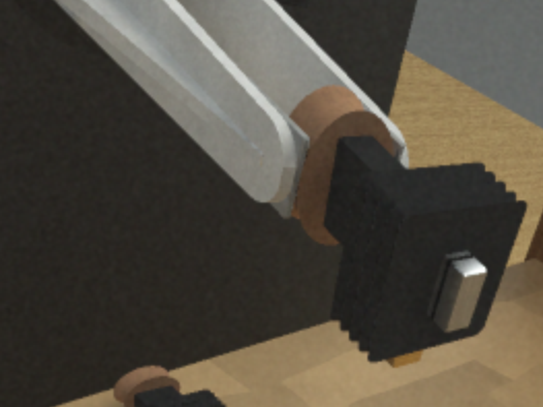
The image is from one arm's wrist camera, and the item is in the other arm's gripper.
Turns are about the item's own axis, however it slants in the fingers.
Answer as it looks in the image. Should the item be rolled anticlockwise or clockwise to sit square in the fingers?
clockwise
